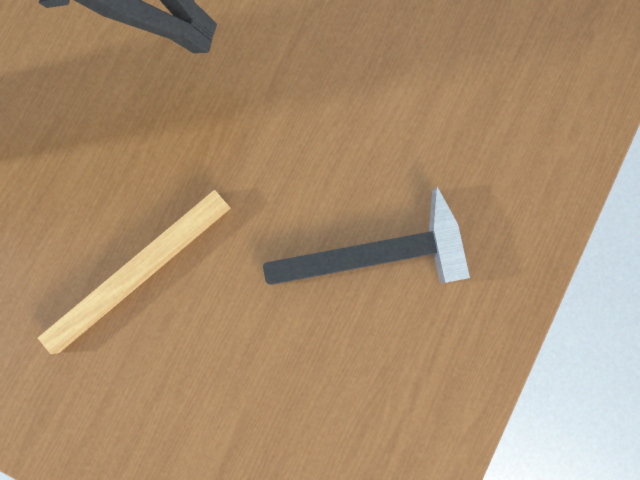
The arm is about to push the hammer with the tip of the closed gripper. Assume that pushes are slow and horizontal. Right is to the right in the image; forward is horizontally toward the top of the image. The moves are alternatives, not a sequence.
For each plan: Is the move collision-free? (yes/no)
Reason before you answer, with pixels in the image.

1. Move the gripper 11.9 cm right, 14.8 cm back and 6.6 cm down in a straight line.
Path of the gripper's tip: (204, 38) to (358, 244)
Height above the table: 9.5 cm to 2.9 cm
Nothing is in the way.
Answer: yes

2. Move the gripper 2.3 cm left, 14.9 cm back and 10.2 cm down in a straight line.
Path of the gripper's tip: (204, 38) to (198, 249)
Height above the table: 9.5 cm to -0.7 cm
After 13.4 cm, a finger hits the bar at (189, 211).
Answer: no

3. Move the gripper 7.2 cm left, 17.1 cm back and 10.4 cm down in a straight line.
Path of the gripper's tip: (204, 38) to (143, 273)
Height above the table: 9.5 cm to -0.9 cm
After 16.5 cm, a finger hits the bar at (153, 241).
Answer: no
